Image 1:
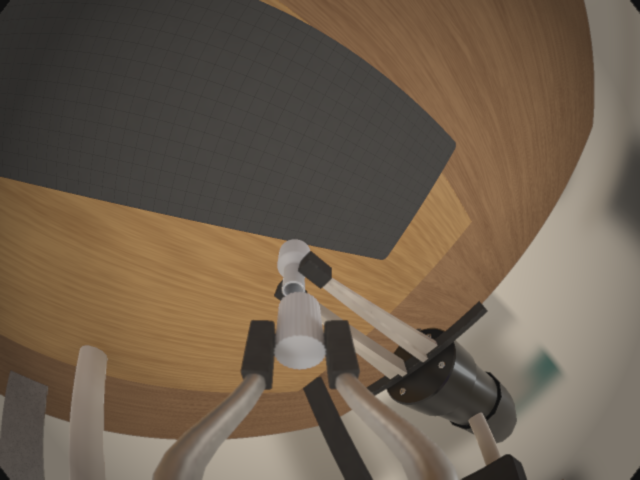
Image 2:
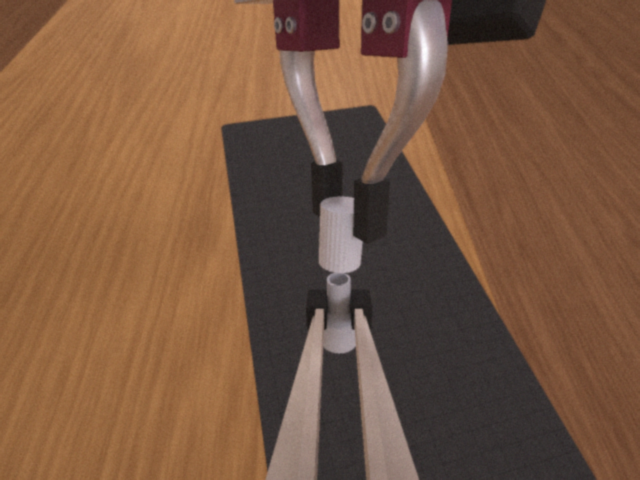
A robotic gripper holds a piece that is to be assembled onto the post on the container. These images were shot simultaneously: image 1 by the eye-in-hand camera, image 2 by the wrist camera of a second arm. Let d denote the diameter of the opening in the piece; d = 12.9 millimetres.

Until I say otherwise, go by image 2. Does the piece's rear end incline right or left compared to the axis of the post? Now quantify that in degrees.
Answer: 3° right

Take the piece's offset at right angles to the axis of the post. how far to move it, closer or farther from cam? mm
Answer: farther, 3.3 mm

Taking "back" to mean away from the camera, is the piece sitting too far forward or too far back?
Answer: too far forward

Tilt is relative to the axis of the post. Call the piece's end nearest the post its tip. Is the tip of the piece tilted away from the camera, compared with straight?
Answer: No

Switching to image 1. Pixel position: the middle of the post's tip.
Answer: [293, 290]

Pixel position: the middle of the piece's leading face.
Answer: [299, 308]

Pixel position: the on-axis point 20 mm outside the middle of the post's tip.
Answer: [292, 318]

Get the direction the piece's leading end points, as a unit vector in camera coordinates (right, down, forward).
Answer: [-0.08, -0.35, 0.93]

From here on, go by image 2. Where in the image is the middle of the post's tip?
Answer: [338, 279]

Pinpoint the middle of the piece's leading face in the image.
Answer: [339, 261]

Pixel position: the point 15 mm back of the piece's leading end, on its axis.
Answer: [341, 232]

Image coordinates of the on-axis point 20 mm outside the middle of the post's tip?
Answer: [338, 242]

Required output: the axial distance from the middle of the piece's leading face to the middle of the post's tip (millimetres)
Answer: 11.9

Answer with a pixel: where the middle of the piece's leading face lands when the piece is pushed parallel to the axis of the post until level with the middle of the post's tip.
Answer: [339, 283]

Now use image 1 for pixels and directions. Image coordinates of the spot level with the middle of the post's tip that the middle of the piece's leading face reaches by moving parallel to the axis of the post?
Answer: [299, 293]

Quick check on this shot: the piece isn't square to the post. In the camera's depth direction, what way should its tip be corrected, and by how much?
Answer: Toward the camera, 4°
